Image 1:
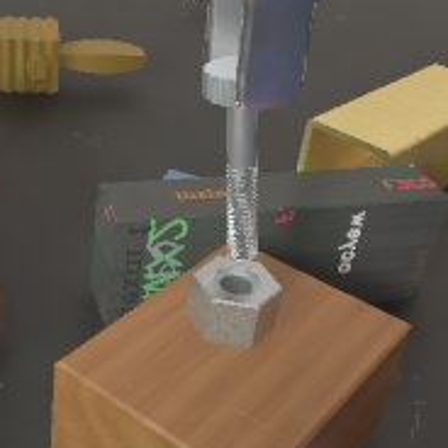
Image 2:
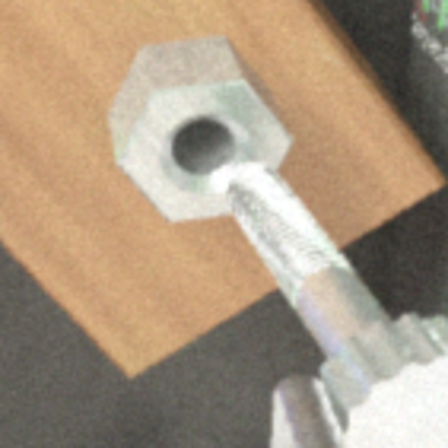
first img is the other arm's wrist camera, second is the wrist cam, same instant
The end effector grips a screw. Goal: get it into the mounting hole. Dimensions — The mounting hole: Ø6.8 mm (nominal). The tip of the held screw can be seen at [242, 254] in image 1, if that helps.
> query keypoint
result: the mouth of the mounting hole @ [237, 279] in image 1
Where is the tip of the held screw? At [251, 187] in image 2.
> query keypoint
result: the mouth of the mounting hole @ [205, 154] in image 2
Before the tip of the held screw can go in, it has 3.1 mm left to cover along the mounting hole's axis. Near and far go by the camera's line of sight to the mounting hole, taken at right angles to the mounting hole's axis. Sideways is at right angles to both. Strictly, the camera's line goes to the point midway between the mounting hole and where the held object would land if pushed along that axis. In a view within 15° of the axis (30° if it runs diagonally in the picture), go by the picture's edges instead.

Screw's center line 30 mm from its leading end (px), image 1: [242, 119]
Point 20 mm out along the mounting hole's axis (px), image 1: [253, 195]
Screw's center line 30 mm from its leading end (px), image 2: [374, 361]
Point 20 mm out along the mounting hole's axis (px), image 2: [245, 276]
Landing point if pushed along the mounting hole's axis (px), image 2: [245, 170]
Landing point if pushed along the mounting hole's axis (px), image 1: [239, 266]
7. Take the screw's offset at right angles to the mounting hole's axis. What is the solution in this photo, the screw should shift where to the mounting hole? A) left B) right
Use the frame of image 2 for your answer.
A
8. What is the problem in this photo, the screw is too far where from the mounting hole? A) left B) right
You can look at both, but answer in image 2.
B
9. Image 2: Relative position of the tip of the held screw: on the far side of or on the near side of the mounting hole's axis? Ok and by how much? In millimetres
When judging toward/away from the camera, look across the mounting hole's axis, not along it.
Far side, 3 mm
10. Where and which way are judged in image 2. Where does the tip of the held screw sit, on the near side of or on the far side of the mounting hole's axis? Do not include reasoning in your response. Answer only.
Far side
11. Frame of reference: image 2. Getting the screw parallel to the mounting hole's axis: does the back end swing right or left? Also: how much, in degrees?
Left, 8°
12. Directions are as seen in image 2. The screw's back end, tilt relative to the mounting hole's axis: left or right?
Right
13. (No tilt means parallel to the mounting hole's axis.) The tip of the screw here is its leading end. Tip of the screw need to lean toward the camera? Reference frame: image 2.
Yes
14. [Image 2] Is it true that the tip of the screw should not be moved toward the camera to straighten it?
No
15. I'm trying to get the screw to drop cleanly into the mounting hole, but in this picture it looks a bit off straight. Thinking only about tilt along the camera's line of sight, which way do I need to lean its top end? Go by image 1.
Toward the camera
